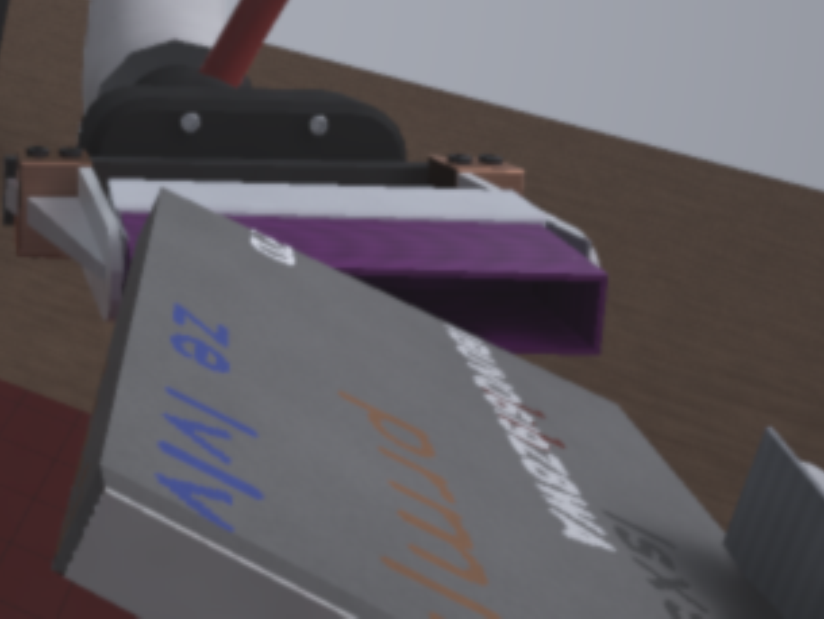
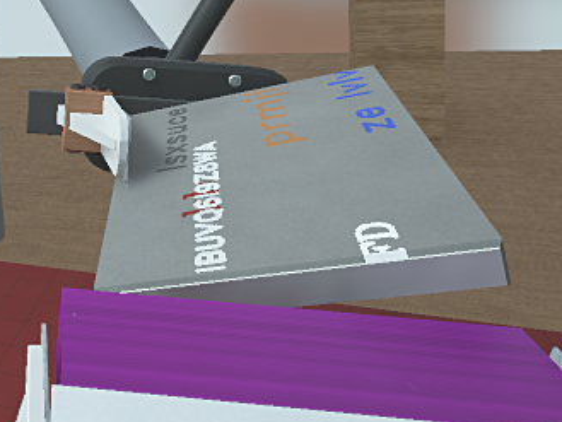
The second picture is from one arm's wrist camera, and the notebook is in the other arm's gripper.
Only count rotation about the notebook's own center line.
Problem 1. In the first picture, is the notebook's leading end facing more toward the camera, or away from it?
away
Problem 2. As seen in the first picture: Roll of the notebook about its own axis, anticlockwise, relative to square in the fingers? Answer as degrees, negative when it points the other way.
-22
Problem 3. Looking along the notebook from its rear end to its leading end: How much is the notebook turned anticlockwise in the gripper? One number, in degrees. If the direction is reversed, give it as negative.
-22
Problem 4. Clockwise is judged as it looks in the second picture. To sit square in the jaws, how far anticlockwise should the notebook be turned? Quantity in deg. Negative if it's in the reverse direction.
-22
